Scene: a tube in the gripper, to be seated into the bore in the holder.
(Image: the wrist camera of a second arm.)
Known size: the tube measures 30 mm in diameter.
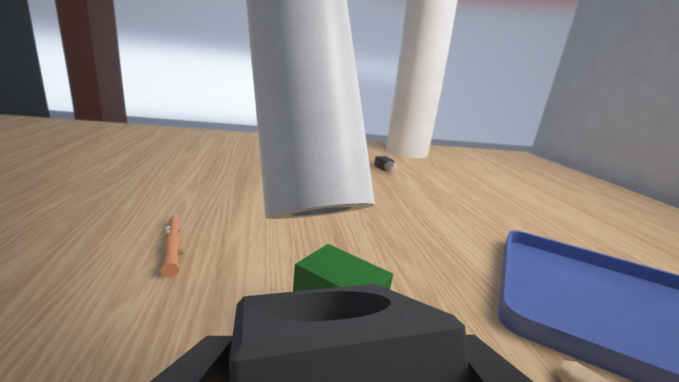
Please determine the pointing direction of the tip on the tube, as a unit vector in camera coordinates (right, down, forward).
[0.12, 0.98, -0.14]
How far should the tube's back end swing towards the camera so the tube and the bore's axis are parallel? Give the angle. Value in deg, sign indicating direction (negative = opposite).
2
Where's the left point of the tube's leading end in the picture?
[266, 218]
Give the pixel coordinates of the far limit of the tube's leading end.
[321, 215]
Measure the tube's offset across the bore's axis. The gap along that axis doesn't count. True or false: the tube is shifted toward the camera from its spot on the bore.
False
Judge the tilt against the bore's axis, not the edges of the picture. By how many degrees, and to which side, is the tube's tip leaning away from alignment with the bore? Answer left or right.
4 degrees, right
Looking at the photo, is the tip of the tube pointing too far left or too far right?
It's pointing too far right.
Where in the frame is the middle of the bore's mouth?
[328, 303]
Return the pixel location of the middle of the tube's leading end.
[320, 211]
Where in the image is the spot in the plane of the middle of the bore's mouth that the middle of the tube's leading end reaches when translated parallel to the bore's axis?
[324, 301]
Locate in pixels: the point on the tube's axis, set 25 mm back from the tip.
[310, 125]
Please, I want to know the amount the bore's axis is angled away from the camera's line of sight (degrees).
78 degrees
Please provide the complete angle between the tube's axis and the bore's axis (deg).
5 degrees
